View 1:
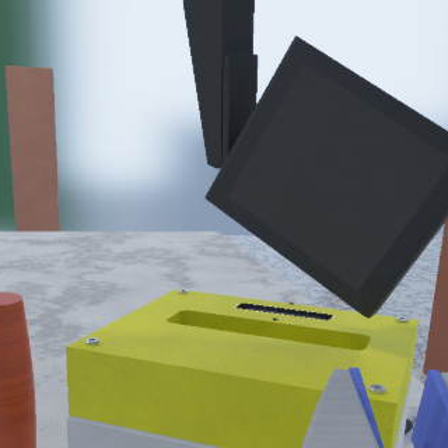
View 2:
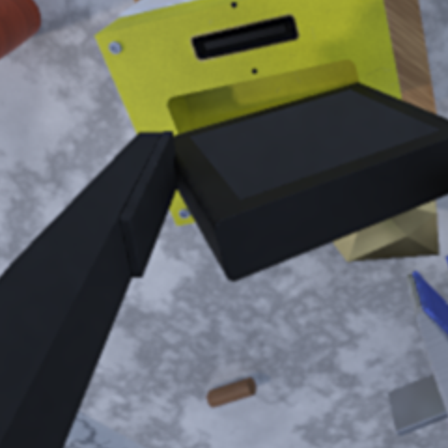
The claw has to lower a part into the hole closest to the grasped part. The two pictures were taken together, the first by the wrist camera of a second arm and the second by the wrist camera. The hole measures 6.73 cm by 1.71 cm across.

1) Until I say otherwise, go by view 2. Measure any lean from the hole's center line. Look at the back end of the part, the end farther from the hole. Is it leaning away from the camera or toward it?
Toward it

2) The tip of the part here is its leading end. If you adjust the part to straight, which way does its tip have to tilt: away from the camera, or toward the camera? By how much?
Toward the camera, 16 degrees

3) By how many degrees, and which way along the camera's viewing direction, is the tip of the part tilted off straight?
16° away from the camera

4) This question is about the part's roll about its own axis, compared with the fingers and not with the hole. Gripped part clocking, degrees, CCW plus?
+10°

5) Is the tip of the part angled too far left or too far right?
Too far left

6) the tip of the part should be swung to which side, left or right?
right

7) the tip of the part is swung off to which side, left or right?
left

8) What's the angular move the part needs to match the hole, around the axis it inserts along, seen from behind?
6 degrees counterclockwise

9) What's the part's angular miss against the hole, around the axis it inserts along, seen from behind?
6 degrees clockwise

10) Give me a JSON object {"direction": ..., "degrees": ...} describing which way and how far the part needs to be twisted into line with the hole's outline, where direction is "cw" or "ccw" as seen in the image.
{"direction": "ccw", "degrees": 6}

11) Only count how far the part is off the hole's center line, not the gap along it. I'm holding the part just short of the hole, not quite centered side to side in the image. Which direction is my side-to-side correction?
Leftward.

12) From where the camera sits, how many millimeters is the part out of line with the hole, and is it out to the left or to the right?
5.3 mm, to the right

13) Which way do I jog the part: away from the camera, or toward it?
away

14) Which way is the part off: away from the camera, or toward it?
toward

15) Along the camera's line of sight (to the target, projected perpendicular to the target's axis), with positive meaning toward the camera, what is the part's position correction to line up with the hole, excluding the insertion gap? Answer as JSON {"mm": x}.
{"mm": -3.3}
